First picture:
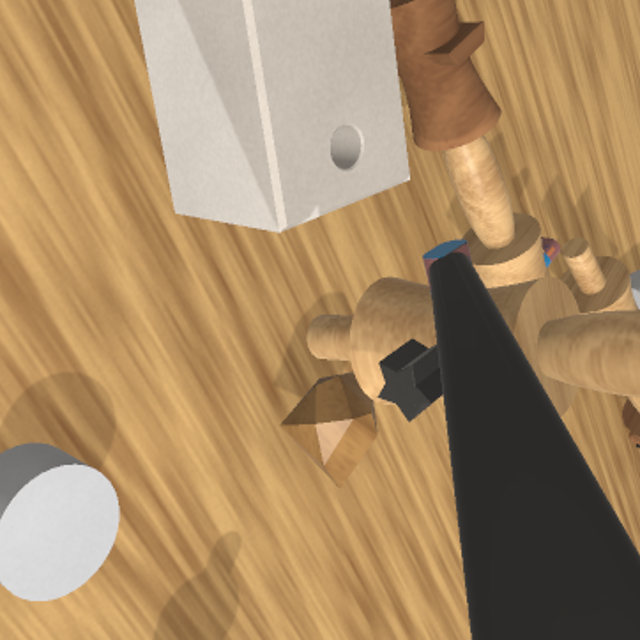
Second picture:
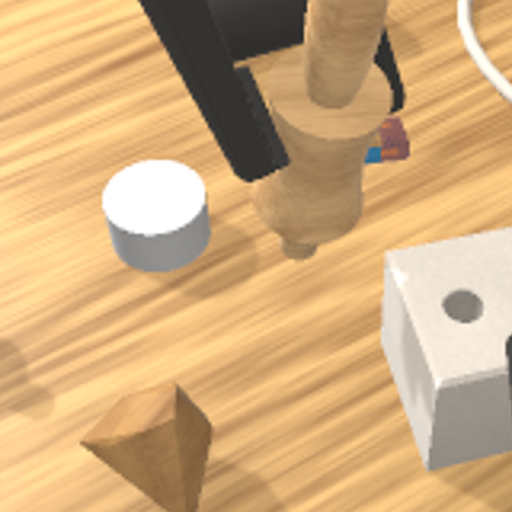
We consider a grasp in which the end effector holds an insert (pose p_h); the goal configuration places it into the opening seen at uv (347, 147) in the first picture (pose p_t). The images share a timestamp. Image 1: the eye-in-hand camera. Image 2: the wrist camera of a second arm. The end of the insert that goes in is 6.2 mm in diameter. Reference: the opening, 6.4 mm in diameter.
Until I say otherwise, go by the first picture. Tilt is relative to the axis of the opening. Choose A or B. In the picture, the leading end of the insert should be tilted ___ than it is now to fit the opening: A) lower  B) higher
B

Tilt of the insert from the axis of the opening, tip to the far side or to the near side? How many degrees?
3 deg to the near side

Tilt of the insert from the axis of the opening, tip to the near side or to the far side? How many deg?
3 deg to the near side

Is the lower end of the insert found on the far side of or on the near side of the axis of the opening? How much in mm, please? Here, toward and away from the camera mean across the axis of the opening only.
3.3 mm to the near side

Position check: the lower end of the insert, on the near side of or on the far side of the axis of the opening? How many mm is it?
3.3 mm to the near side
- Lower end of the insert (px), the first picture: (321, 336)
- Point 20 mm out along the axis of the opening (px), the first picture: (453, 155)
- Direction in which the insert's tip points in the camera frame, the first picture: [-0.75, 0.04, 0.66]
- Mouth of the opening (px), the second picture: (464, 305)
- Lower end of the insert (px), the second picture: (297, 245)
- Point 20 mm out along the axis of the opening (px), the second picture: (476, 222)
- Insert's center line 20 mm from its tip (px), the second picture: (314, 166)
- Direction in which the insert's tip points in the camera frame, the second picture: [-0.19, 0.53, 0.83]
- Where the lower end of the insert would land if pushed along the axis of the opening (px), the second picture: (298, 264)
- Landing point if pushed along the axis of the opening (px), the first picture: (297, 329)

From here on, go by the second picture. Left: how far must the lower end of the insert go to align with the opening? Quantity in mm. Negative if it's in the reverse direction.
-27.0

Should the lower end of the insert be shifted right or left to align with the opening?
Right
